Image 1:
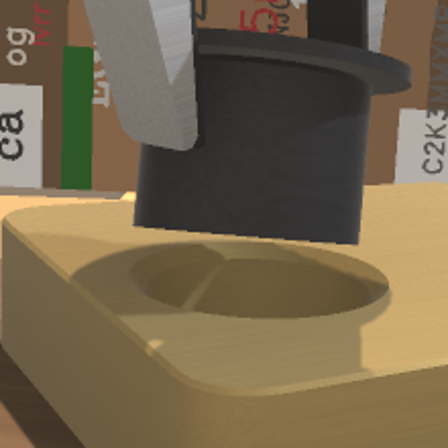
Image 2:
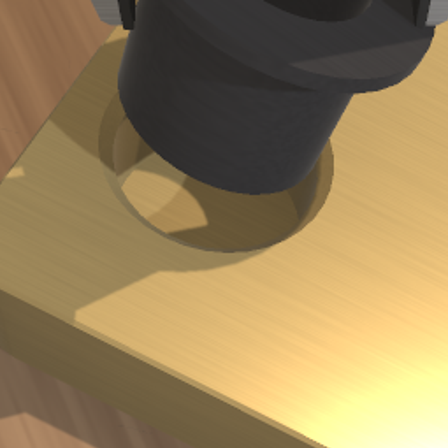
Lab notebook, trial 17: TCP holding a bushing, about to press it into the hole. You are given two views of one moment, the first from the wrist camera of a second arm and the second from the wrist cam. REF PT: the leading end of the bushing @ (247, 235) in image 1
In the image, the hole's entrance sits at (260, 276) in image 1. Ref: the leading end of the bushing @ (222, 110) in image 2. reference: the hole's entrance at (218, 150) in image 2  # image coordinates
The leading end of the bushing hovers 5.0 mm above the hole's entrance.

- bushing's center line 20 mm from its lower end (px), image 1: (261, 84)
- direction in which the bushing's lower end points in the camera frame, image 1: [-0.08, 1.00, -0.04]
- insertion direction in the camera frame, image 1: [-0.08, 0.97, 0.22]
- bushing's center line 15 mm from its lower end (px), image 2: (261, 14)
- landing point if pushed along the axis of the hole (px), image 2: (218, 136)
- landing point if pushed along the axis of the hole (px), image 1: (245, 272)
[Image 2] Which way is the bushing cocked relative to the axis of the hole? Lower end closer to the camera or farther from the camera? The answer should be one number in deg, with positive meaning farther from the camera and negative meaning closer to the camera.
-8
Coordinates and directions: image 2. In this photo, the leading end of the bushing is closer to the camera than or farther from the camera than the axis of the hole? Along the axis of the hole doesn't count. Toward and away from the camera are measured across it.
farther
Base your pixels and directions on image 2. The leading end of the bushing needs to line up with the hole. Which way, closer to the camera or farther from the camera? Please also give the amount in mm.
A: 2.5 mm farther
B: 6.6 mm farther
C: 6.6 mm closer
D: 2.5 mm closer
D
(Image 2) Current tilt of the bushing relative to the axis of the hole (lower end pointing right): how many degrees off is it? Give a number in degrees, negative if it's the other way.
-12
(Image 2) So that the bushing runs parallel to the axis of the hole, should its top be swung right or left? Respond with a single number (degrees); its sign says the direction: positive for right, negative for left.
-12
